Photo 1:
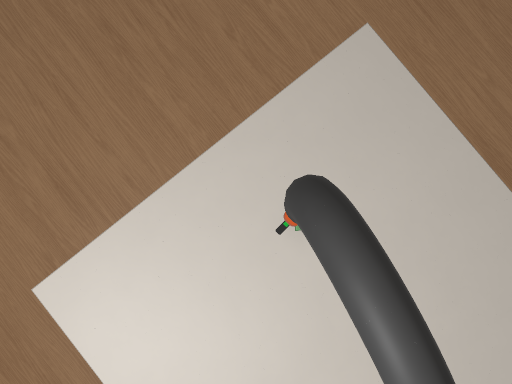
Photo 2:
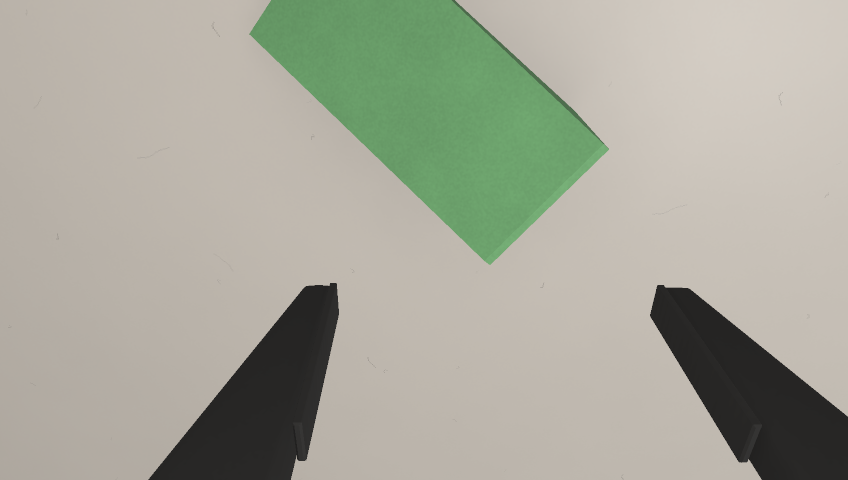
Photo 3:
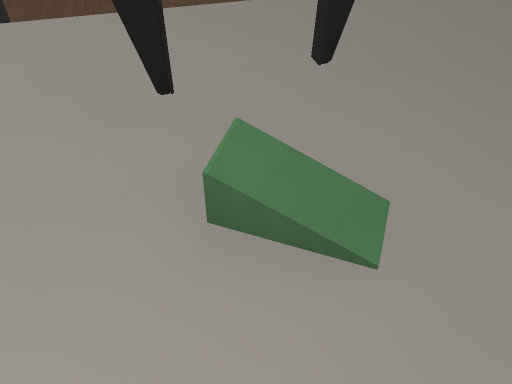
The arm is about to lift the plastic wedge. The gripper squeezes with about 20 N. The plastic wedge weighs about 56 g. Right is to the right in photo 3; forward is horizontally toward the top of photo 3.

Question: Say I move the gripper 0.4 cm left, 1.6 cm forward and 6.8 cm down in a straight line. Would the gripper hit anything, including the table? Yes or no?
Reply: Yes
